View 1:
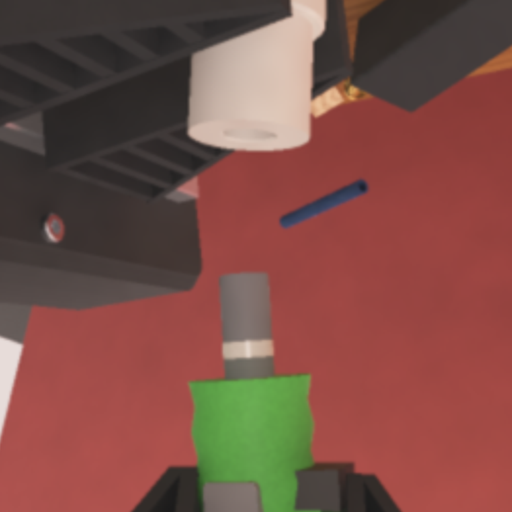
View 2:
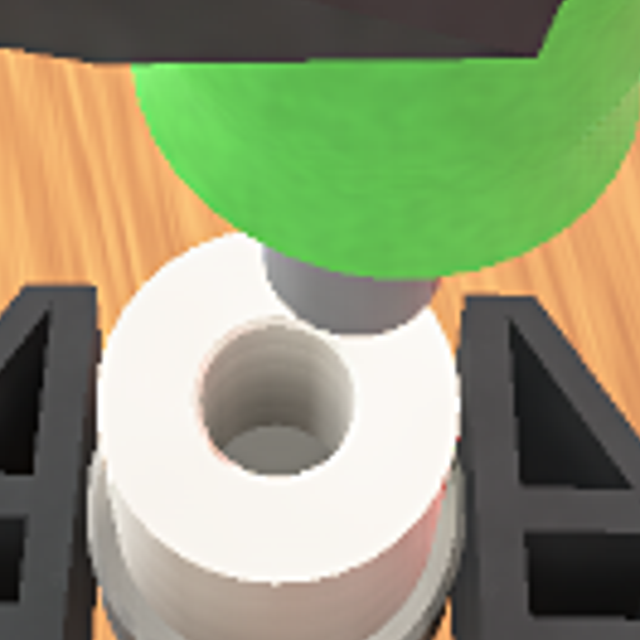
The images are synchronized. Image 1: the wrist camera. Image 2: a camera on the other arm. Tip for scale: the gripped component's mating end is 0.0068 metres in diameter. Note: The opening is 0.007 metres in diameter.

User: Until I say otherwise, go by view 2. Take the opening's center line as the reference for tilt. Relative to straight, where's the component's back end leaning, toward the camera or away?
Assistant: It's leaning away from the camera.

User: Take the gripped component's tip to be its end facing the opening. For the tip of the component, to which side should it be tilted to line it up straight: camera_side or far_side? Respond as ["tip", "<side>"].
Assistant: ["tip", "far_side"]

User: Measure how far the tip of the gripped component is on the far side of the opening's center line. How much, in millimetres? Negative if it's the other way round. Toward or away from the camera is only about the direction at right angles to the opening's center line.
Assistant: -1.1
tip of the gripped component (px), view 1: (243,275)
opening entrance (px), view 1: (248,136)
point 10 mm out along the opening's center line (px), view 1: (245,209)
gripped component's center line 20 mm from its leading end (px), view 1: (252,422)
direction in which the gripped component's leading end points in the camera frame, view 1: [-0.06, -1.00, 0.08]
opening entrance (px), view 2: (277,397)
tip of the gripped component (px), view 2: (352,257)
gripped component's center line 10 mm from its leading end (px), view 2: (376,114)
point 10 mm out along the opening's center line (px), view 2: (279,312)
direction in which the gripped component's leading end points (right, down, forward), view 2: [-0.05, 0.64, 0.77]
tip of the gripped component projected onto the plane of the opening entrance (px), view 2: (337,425)
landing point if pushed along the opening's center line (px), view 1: (249,141)
